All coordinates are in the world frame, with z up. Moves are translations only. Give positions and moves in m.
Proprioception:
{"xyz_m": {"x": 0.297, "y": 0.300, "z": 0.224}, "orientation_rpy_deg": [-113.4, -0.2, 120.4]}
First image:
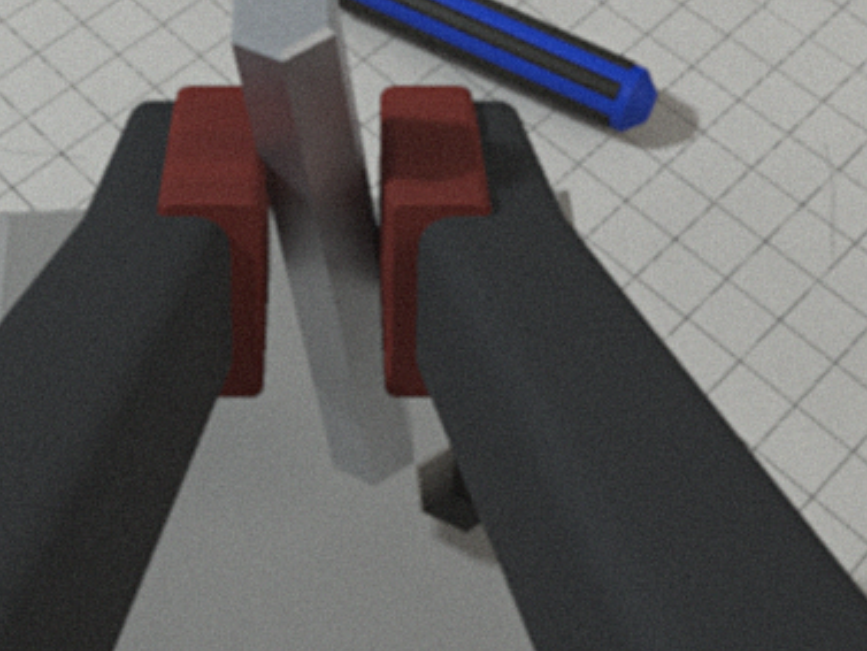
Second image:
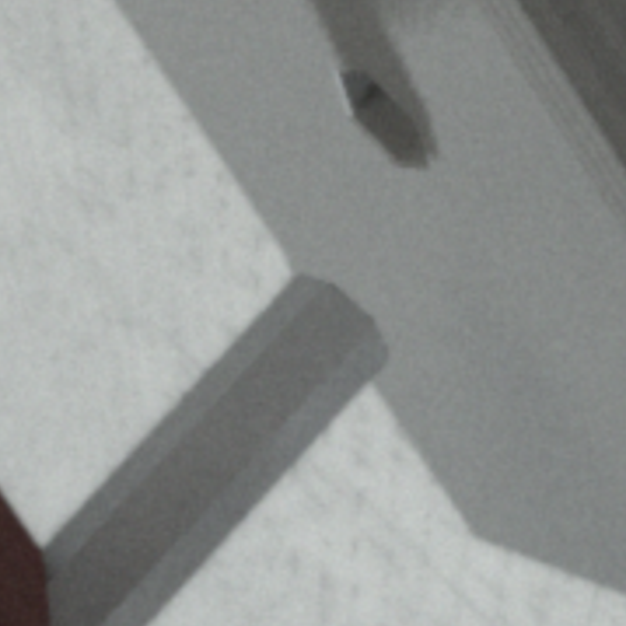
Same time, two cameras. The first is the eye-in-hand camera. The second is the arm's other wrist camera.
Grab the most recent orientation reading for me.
[-113.4, -0.2, 120.4]
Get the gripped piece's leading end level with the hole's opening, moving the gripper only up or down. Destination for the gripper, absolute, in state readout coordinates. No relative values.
{"x": 0.297, "y": 0.300, "z": 0.214}
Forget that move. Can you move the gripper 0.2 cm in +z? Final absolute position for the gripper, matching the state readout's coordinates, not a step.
{"x": 0.297, "y": 0.300, "z": 0.226}
